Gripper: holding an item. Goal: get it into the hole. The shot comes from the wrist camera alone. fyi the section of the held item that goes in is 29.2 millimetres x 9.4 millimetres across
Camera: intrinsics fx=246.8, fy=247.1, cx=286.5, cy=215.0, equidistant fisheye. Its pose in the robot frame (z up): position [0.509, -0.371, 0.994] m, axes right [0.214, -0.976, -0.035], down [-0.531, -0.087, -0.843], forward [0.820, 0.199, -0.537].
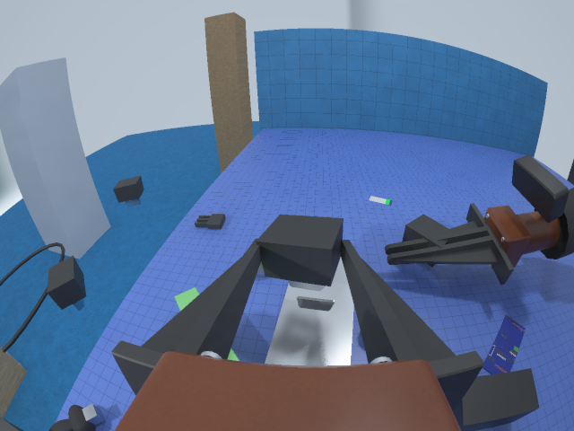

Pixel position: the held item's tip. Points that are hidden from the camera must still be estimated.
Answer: [306, 284]
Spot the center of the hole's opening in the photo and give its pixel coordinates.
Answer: [315, 303]
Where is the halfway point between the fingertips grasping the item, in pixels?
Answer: [302, 244]
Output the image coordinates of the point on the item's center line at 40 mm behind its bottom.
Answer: [302, 234]
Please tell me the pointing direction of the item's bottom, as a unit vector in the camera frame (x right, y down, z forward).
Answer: [0.11, 0.90, 0.42]
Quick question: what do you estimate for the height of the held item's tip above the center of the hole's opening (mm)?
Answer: 27.4 mm
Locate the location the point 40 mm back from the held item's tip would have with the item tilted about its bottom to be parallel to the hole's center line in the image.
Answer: [308, 239]
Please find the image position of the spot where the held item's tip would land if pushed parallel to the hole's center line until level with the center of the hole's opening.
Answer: [306, 308]
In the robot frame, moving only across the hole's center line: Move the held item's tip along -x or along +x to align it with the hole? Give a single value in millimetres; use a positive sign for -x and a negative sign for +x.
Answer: -5.2
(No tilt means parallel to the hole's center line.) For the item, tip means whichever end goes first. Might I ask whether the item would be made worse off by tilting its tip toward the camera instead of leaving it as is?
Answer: Yes
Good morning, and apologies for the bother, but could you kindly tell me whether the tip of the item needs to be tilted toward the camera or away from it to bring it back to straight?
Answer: Away
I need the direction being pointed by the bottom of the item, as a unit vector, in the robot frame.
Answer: [-0.11, -0.10, -0.99]
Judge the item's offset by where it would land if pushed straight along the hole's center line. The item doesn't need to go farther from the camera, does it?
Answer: Yes, it does.
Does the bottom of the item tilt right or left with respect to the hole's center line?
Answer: Right
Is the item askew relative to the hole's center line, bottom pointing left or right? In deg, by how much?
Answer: Right, 5°
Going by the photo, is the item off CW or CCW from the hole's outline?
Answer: It's off 8° CW.
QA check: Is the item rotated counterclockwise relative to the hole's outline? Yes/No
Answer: No
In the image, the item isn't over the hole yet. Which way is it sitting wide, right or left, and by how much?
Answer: Left, 6.7 mm
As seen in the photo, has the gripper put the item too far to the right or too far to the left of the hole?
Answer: It has put it too far to the left.
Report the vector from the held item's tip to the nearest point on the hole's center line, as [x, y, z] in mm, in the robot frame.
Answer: [5.2, -6.1, 0.0]
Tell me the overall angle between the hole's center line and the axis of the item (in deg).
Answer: 9°
